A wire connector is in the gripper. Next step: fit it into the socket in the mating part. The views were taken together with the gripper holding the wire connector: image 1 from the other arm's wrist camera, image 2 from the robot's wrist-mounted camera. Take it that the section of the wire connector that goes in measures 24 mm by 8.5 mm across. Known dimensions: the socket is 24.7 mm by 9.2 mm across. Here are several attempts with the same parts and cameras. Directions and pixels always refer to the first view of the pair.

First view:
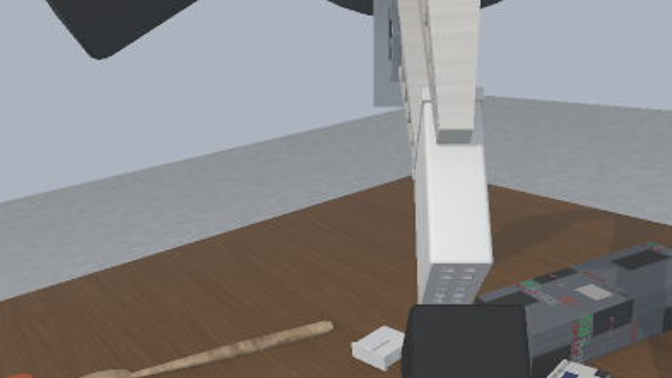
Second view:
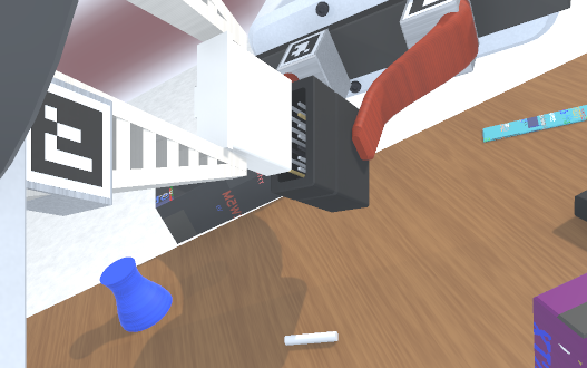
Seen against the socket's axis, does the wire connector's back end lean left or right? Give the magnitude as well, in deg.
0.0°
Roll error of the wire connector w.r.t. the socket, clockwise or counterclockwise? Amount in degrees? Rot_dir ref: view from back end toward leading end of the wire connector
0.0°
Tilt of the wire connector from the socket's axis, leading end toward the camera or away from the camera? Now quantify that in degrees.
0.0°
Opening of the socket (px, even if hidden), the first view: (453, 331)
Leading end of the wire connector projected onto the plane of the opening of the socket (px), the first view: (453, 331)

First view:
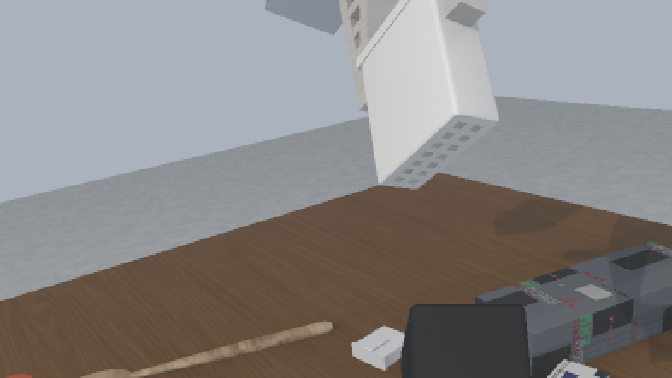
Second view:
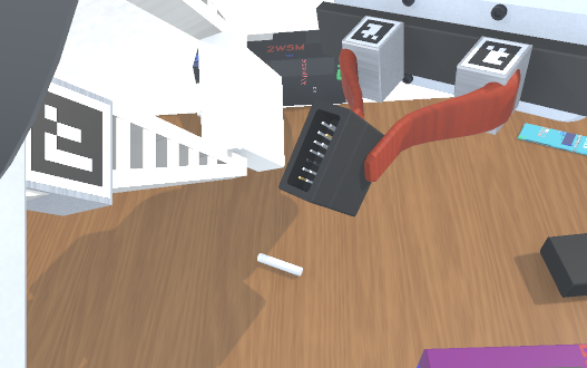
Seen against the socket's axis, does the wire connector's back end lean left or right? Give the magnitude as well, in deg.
Left, 6.9°
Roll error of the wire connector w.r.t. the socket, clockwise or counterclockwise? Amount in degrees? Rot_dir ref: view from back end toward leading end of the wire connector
Counterclockwise, 28.2°
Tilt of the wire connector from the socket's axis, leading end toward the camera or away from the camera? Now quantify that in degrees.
Away, 1.9°
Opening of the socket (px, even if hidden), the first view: (453, 331)
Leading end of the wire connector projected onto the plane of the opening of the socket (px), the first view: (442, 330)

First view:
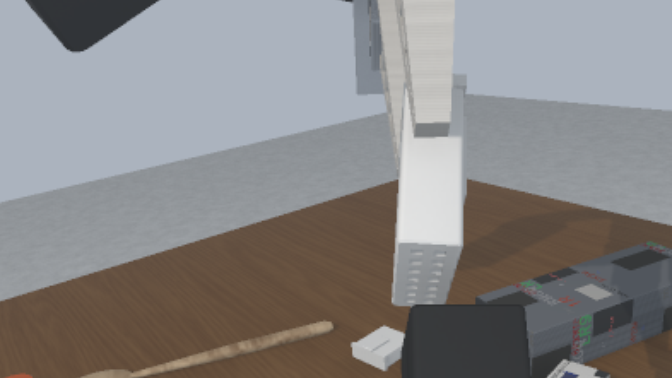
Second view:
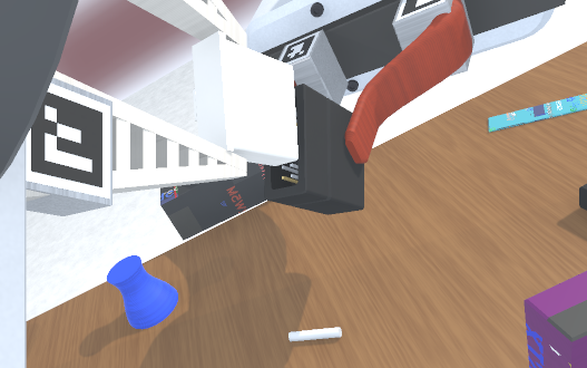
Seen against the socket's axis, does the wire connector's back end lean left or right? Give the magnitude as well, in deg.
Right, 3.5°
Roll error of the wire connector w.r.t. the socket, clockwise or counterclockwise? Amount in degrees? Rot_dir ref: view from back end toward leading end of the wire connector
0.0°
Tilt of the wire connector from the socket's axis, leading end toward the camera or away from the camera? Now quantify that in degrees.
Toward, 5.0°
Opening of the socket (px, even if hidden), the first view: (453, 331)
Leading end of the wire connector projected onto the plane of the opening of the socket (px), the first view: (424, 324)

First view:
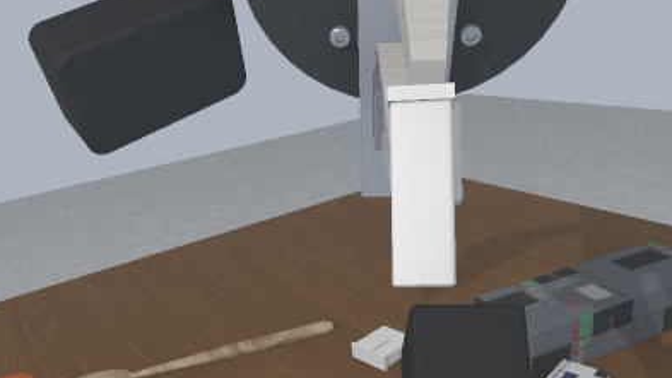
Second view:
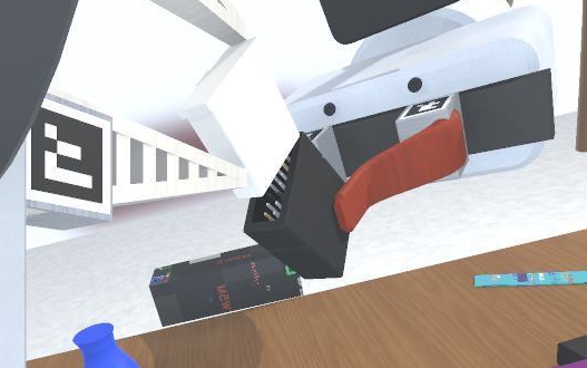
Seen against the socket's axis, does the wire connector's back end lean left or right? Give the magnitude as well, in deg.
Right, 1.4°
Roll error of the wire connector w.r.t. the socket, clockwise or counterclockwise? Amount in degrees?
Clockwise, 5.3°
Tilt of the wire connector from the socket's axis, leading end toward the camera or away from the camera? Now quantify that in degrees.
Away, 18.7°
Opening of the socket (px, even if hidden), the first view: (453, 331)
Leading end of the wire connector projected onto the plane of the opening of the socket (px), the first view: (426, 332)
